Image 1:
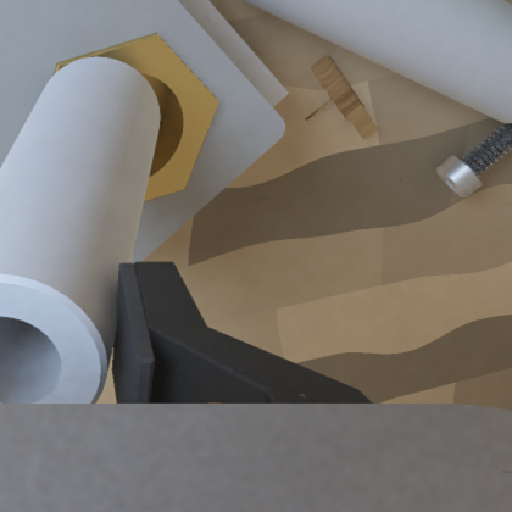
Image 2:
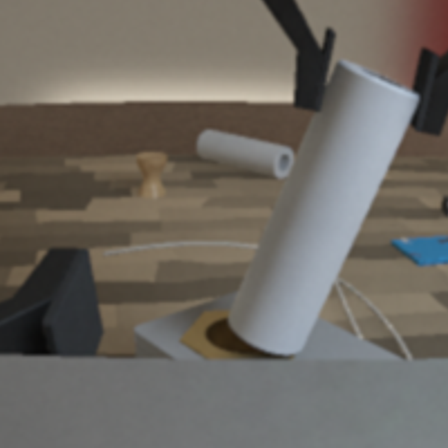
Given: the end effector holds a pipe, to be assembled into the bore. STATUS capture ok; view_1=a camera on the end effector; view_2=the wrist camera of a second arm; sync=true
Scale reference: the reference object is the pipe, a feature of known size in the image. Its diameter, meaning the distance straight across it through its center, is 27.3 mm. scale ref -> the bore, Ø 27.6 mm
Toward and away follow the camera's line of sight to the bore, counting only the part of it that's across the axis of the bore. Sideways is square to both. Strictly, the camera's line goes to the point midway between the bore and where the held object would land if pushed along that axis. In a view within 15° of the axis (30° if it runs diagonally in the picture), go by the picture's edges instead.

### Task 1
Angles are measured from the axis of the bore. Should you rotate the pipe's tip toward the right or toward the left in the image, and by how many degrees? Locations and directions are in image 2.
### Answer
Toward the right, 19°
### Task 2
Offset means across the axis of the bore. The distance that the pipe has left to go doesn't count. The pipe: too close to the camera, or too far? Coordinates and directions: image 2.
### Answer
Too close
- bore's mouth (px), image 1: (125, 130)
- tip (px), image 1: (98, 117)
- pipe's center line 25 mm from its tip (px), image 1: (81, 163)
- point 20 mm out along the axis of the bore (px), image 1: (146, 166)
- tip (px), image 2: (266, 330)
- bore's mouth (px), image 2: (244, 333)
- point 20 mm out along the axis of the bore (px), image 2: (246, 281)
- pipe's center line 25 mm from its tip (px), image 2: (294, 267)
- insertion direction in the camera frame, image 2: [-0.06, 0.92, 0.40]
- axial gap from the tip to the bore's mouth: 4.6 mm
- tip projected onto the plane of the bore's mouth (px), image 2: (265, 342)
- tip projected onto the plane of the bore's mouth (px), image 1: (94, 110)
